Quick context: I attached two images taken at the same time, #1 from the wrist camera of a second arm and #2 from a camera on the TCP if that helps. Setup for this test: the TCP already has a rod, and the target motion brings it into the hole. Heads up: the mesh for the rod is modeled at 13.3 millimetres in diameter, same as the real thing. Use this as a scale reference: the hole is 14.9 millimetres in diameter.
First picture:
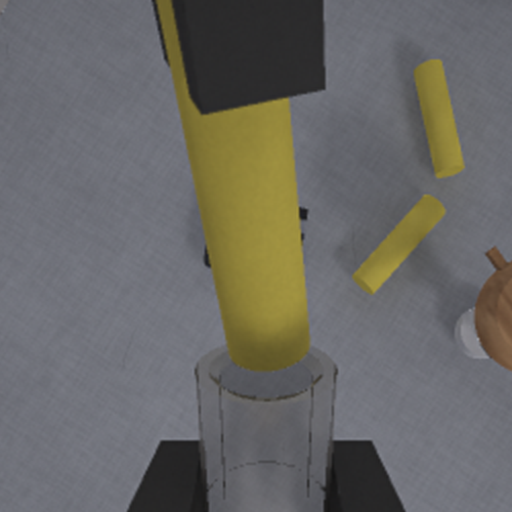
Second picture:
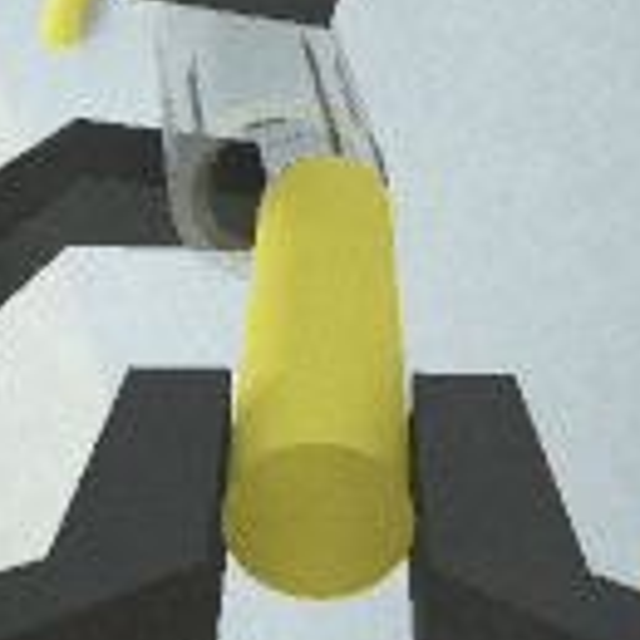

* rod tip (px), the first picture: (269, 345)
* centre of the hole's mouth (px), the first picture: (266, 368)
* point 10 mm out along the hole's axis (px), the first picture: (266, 308)
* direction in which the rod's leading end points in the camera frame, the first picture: [0.12, 0.75, 0.65]
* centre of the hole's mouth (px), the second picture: (279, 194)
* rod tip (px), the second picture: (325, 215)
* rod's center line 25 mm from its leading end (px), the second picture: (322, 338)
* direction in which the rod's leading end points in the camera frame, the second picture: [0.03, -0.44, 0.90]
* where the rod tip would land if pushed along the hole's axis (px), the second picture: (322, 205)
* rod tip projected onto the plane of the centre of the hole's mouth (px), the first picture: (269, 355)

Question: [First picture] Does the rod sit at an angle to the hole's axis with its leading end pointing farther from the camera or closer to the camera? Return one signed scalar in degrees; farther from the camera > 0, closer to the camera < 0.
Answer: 12

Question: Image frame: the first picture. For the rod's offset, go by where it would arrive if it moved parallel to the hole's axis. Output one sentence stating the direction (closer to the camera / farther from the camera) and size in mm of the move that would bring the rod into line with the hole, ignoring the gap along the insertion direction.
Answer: Move it 4.7 mm closer to the camera.

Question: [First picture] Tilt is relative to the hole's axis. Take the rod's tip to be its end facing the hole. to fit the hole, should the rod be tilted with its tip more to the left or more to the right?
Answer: left

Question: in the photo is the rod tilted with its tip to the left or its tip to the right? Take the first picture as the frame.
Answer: right

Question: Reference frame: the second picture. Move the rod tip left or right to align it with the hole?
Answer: left
